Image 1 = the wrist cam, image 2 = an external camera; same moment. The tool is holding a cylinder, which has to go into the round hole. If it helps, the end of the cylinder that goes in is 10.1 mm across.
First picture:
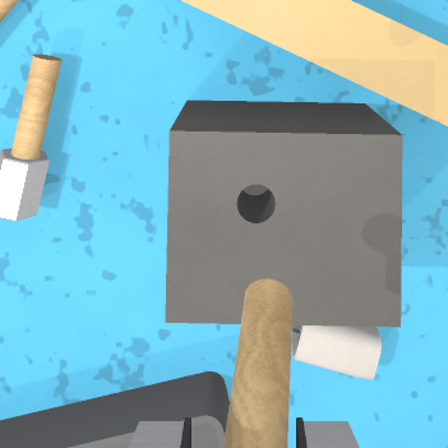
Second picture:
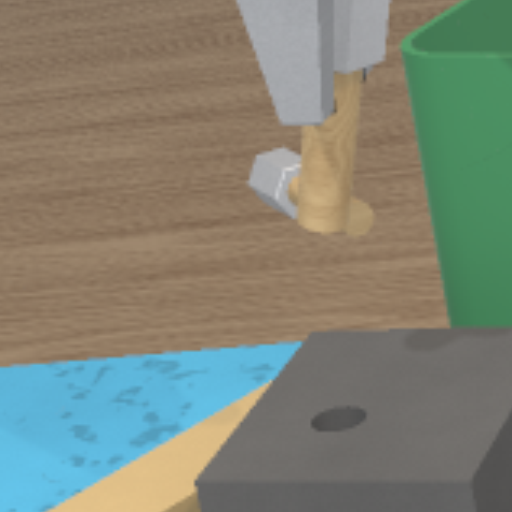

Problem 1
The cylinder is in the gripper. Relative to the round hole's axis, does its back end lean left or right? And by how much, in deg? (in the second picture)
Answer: Right, 13 degrees

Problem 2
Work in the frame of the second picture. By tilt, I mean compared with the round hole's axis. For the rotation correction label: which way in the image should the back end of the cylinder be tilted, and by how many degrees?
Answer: Left, 13°

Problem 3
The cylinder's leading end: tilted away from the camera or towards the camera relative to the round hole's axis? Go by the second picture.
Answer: Away

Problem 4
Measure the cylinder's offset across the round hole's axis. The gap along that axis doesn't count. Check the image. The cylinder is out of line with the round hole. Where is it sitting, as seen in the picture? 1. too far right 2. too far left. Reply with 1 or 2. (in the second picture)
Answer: 1

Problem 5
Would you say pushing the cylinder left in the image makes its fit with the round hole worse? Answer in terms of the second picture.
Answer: No
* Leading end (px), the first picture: x=268, y=298
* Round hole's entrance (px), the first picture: x=256, y=203
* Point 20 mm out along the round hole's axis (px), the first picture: x=257, y=234
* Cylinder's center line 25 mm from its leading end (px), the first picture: x=257, y=425
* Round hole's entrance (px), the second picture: x=338, y=419
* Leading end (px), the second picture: x=322, y=218
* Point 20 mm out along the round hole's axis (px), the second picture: x=320, y=325
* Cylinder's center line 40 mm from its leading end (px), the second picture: x=338, y=31
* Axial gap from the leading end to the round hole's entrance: 41.2 mm
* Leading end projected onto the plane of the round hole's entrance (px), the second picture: x=360, y=414
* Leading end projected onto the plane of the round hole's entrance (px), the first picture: x=262, y=217
